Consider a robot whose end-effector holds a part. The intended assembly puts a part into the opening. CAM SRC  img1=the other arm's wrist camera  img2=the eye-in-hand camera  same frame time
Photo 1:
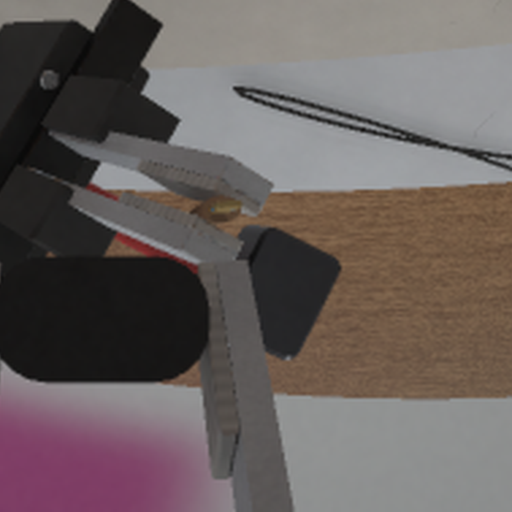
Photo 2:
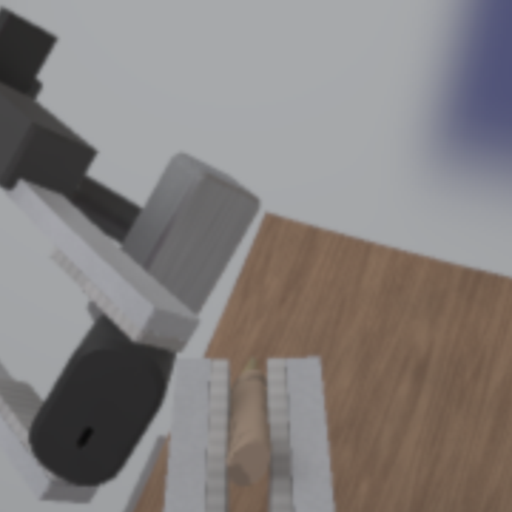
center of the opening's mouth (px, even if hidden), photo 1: (73, 308)
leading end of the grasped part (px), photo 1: (230, 204)
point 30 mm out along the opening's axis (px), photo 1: (78, 300)
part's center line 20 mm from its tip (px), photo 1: (213, 212)
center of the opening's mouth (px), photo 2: (84, 438)
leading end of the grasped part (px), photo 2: (248, 368)
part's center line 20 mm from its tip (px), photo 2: (248, 413)
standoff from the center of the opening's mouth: 1.7 mm
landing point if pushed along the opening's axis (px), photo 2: (248, 365)
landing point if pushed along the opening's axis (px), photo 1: (232, 203)
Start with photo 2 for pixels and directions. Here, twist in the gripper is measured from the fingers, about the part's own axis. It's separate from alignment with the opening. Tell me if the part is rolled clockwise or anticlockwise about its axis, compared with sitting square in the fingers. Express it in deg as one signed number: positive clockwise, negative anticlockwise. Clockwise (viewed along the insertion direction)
+29
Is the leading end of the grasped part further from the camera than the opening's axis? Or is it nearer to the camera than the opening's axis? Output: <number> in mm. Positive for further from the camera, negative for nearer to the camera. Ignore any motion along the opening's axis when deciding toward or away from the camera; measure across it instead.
-18.6
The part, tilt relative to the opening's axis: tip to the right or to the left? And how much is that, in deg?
0°
